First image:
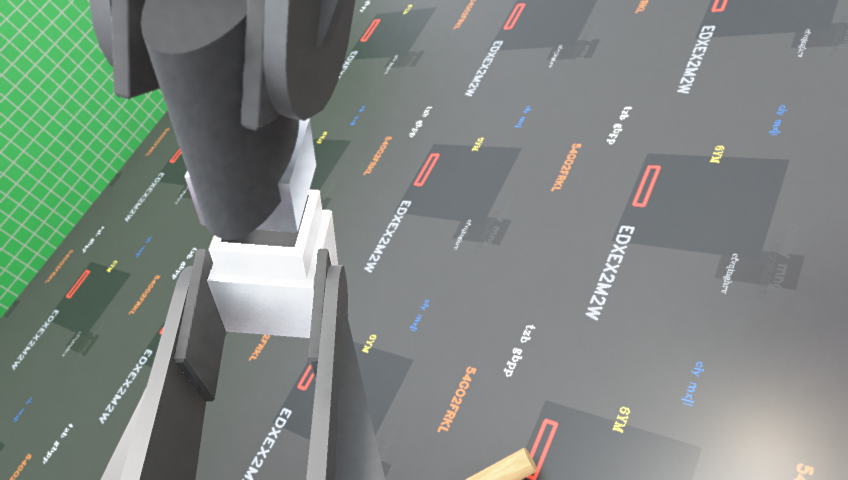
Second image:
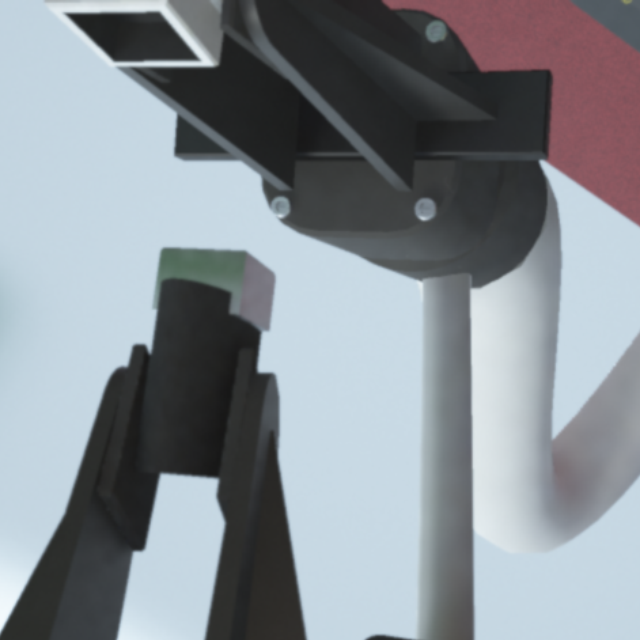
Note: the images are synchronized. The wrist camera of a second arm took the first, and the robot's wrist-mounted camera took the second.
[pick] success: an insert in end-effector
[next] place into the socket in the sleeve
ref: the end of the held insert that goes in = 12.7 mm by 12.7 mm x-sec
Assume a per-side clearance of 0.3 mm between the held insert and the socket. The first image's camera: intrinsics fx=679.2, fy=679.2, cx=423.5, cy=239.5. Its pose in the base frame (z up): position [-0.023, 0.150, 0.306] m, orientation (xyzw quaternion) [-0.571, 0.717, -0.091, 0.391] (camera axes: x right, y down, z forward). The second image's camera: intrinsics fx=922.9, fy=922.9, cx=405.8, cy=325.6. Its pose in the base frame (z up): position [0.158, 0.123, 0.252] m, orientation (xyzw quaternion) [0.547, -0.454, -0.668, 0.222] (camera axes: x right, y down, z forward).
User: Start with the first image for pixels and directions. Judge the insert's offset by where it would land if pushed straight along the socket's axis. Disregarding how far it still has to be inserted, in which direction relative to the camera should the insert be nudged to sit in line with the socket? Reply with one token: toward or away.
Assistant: away

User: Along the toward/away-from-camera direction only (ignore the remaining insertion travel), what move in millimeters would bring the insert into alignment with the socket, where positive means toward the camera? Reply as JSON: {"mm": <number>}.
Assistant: {"mm": -20.4}

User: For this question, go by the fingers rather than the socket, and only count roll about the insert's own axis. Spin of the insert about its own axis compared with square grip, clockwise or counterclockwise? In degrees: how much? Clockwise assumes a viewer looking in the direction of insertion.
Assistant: Counterclockwise, 11.3°

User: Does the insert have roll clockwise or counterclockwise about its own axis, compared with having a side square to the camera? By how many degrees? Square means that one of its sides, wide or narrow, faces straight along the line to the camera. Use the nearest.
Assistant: Clockwise, 22.2°
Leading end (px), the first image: [261, 196]
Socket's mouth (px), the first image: [266, 217]
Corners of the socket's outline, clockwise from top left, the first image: [239, 189], [309, 194], [294, 247], [220, 242]
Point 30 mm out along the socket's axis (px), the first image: [235, 79]
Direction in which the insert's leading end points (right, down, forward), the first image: [-0.02, 0.66, 0.75]
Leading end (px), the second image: [220, 260]
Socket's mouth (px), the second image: [135, 38]
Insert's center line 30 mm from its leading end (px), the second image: [193, 468]
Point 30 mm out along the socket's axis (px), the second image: [101, 258]
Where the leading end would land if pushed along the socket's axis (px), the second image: [241, 100]
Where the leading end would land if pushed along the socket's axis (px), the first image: [285, 304]
